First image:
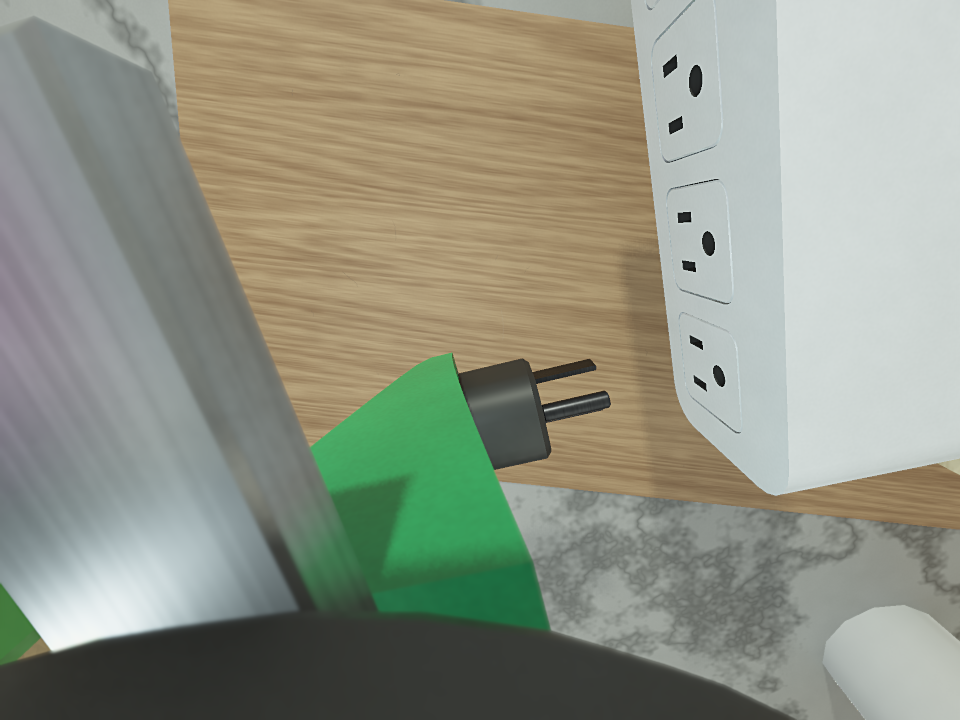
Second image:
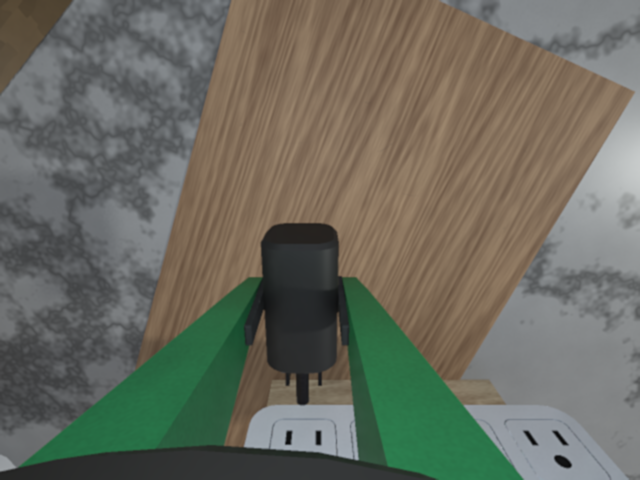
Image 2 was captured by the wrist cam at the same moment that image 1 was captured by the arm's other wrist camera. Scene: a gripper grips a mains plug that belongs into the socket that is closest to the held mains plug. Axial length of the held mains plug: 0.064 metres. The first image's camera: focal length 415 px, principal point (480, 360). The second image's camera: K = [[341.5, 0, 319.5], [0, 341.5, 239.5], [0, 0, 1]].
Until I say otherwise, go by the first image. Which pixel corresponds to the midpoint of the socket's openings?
(707, 368)
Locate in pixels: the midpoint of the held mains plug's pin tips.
(602, 390)
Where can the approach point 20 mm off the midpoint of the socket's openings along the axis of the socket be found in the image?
(635, 385)
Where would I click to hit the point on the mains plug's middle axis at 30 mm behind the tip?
(498, 414)
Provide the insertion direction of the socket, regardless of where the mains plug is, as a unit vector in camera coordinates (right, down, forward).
[0.97, -0.23, -0.07]
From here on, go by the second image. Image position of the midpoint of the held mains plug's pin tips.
(303, 390)
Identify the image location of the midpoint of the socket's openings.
(303, 448)
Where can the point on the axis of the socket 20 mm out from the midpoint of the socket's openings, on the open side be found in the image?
(302, 409)
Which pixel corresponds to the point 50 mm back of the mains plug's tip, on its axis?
(301, 271)
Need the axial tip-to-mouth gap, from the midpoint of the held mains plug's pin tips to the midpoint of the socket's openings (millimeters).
29 mm
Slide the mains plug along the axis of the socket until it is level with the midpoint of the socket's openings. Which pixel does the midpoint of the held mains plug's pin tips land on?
(304, 448)
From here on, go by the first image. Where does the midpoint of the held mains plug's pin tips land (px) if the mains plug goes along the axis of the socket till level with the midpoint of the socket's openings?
(707, 366)
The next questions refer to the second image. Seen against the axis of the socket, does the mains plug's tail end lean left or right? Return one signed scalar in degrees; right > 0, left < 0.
0
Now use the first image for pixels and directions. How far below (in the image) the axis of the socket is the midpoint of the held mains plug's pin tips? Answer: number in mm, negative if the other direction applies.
-1
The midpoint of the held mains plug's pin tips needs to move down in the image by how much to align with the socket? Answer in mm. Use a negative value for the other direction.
+1
